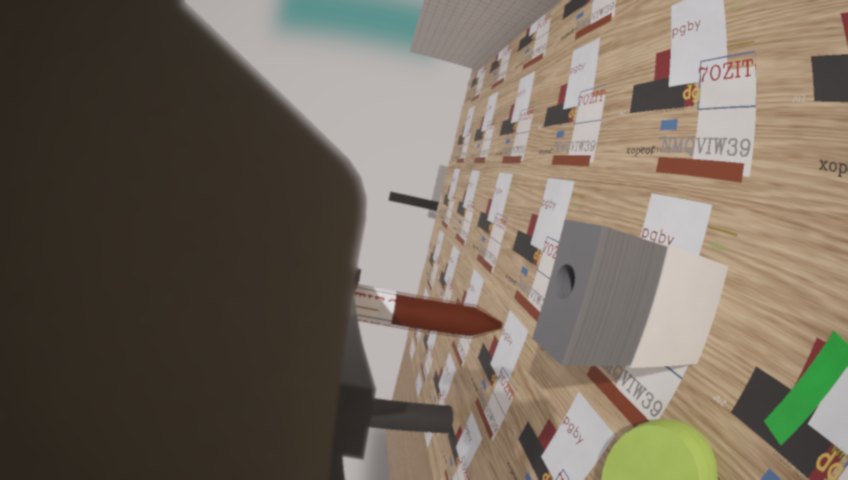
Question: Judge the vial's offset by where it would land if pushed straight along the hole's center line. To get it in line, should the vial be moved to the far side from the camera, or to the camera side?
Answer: To the camera side, 13.3 mm.
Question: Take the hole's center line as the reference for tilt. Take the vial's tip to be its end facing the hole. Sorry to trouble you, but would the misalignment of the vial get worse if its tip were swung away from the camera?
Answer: No
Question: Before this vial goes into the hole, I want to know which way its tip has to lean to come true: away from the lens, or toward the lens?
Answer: Away from the lens
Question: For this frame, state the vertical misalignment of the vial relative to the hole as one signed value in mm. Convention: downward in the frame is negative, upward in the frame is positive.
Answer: -29.4 mm
